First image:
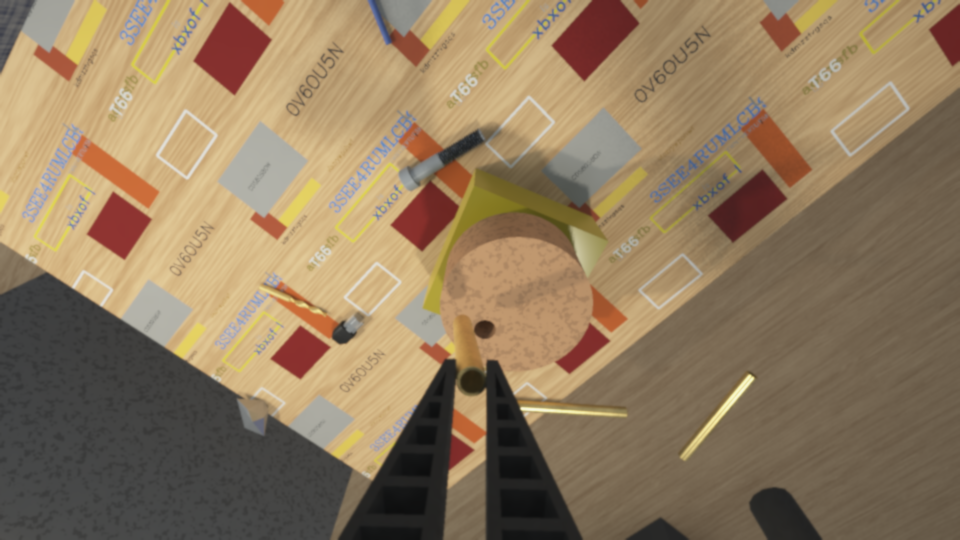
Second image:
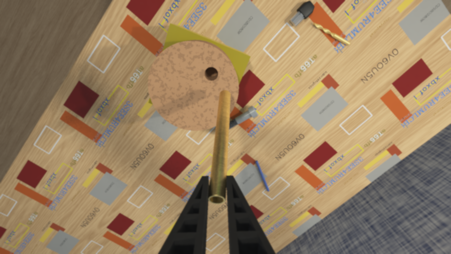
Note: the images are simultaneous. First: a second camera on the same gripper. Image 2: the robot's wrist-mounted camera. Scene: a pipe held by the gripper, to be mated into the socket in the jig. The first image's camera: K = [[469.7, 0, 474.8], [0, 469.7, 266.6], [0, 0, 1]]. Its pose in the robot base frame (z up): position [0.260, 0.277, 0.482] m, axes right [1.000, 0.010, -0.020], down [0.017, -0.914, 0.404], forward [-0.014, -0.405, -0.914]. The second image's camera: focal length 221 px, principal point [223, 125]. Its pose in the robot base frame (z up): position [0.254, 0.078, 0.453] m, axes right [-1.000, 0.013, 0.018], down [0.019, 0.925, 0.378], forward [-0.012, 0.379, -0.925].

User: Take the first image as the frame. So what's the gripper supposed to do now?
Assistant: Swing the pipe's tail end 3.6° left and 20.4° farther from the camera, pivoting on its tip. Move the pipe 14.2 mm right and 16.8 mm farther from the camera. Then push it straight in.
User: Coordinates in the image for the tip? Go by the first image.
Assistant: [462, 323]
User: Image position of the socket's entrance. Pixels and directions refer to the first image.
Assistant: [484, 329]
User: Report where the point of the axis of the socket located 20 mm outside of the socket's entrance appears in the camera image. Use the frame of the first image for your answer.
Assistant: [484, 346]
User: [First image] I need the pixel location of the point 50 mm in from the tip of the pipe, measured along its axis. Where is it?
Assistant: [465, 342]
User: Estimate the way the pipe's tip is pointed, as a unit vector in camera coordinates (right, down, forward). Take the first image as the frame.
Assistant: [-0.06, -0.06, 1.00]
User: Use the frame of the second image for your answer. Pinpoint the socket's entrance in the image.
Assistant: [211, 73]
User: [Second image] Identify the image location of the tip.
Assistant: [225, 94]
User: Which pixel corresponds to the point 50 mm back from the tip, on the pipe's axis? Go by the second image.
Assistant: [222, 129]
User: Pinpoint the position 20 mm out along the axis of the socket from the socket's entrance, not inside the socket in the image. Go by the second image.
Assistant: [210, 77]
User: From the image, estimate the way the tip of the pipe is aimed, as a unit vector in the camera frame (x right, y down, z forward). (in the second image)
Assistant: [0.05, -0.67, 0.74]
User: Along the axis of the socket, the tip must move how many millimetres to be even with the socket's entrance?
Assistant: 21.8 mm
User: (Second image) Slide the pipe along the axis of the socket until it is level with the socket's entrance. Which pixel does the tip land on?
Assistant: [224, 89]
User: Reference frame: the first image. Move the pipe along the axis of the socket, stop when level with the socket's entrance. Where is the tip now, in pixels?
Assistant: [463, 306]
